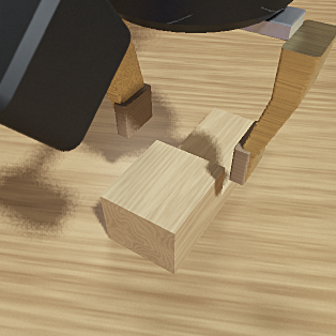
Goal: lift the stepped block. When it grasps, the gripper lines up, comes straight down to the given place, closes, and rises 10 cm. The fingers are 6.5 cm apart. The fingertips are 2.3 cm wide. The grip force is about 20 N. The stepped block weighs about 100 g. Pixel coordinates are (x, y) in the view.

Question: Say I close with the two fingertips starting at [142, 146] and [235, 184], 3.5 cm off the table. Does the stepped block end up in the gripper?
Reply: Yes
